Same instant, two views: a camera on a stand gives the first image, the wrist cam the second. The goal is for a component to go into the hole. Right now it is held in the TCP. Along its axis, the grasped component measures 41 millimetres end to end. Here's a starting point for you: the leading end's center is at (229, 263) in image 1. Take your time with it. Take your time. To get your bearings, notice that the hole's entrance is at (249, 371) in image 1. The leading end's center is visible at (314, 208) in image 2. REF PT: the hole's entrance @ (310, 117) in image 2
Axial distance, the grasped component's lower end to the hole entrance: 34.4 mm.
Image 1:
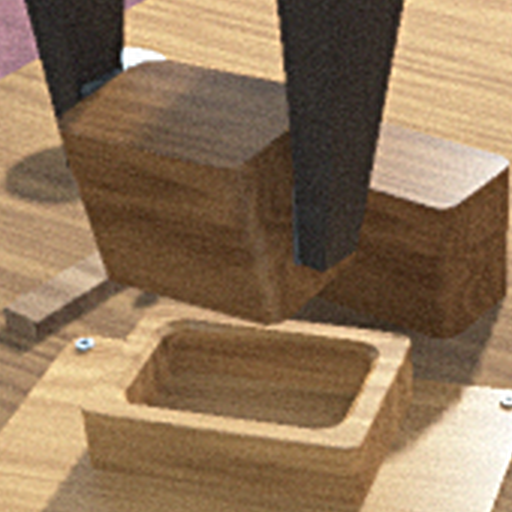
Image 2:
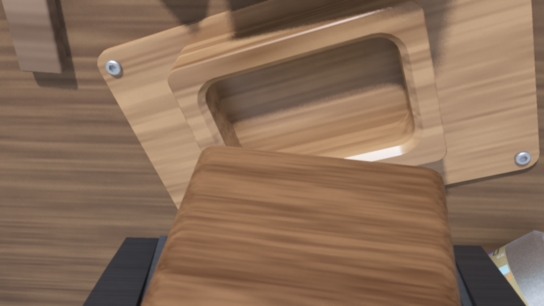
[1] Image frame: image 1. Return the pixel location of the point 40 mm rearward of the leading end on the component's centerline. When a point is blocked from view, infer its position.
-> (188, 114)
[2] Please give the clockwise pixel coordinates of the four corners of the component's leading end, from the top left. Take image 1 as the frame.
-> (97, 277), (187, 203), (365, 248), (276, 330)
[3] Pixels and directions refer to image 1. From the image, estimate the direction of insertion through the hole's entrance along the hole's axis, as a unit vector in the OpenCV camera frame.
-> [0.03, 0.77, 0.63]
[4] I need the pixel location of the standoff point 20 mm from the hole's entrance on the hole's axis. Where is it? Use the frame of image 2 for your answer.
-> (309, 157)
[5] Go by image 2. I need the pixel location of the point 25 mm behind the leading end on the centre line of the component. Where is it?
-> (303, 297)
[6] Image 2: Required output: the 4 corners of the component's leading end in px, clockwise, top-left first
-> (197, 142), (449, 169), (417, 265), (209, 238)
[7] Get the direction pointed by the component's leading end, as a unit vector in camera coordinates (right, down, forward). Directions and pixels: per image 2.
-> [0.15, -0.66, 0.74]
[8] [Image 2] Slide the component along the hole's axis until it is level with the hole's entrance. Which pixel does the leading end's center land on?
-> (315, 132)
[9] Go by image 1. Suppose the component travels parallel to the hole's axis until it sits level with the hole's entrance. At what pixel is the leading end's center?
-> (242, 383)
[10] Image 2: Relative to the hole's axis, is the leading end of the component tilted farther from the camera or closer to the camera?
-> closer
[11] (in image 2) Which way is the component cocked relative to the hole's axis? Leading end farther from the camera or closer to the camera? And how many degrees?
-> closer, 7 deg
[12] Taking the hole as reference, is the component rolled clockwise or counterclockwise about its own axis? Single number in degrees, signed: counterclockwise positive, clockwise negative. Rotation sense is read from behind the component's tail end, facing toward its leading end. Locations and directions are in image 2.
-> -20
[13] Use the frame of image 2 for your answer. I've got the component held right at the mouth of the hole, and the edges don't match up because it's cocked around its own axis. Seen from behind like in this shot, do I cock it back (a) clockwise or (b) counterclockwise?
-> b
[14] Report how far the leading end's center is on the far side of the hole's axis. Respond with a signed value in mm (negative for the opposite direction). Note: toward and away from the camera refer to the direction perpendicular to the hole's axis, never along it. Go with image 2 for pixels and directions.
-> 5.0
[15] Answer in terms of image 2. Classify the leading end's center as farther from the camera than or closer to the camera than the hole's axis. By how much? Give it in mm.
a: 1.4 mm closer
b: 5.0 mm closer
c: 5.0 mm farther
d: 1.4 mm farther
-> c
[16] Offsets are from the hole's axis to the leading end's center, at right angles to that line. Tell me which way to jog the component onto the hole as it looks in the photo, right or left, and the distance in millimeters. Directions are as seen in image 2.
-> Left, 1.6 millimeters
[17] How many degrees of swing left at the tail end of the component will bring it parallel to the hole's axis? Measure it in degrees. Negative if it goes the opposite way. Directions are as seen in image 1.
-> -8
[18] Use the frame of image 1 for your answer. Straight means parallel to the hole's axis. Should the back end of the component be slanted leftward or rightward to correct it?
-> It should be slanted rightward.
